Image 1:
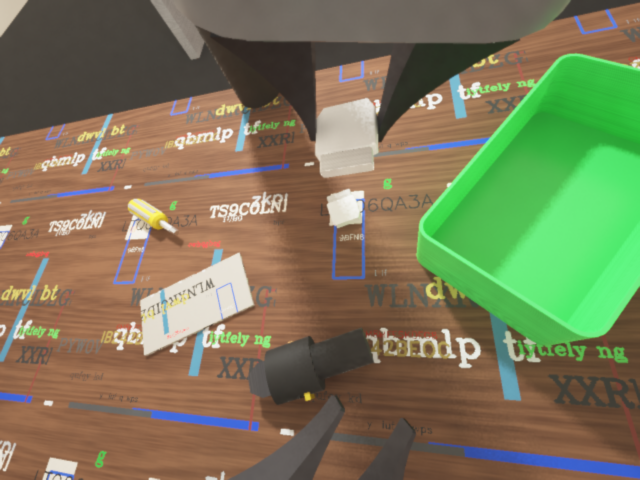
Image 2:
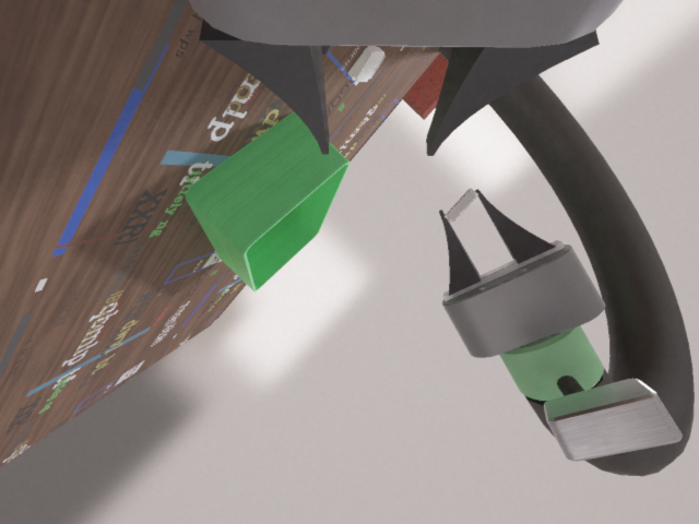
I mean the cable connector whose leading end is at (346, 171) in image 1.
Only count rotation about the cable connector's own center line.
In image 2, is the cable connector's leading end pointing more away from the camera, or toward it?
Toward
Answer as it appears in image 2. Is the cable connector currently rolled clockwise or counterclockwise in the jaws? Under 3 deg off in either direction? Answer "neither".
Counterclockwise
